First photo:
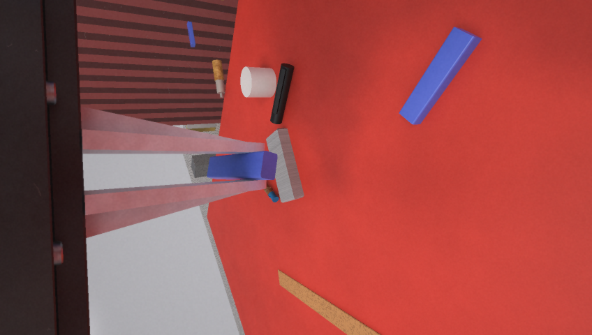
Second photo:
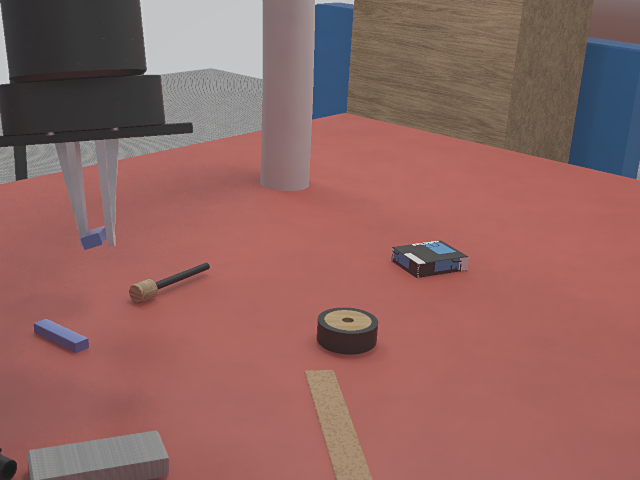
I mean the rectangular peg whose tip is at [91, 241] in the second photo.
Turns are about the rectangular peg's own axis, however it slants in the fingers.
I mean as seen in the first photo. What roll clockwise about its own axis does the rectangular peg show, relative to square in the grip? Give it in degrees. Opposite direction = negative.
13
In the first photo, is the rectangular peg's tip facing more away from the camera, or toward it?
away
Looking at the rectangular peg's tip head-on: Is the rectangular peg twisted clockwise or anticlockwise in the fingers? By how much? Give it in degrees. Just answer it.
13° anticlockwise
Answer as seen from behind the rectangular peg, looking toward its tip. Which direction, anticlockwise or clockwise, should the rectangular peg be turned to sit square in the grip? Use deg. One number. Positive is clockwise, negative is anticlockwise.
-13
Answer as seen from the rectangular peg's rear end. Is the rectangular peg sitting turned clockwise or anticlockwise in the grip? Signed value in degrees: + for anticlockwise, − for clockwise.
-13
